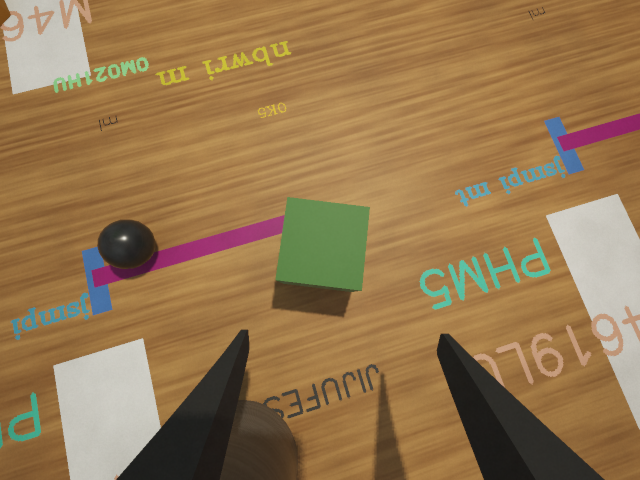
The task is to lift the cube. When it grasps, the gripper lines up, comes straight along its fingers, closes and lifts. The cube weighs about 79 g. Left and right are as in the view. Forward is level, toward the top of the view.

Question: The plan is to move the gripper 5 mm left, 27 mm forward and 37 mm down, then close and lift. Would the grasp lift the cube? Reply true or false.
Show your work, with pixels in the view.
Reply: Open fingertips: (255, 275) and (398, 278)
Their height above the table: 42 mm
Way in: clear.
The fingers overlap it by 6 mm from their tips.
Width at the pads: 44 mm
Once gripped, the pads press on it head-on.
Weight: about 79 g
Center of mass: (322, 249)
The pads can hold that.
Answer: true

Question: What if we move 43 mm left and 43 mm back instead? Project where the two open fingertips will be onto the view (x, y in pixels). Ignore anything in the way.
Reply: (126, 461) and (330, 464)

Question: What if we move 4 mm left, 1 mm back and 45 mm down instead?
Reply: (259, 329) and (399, 331)
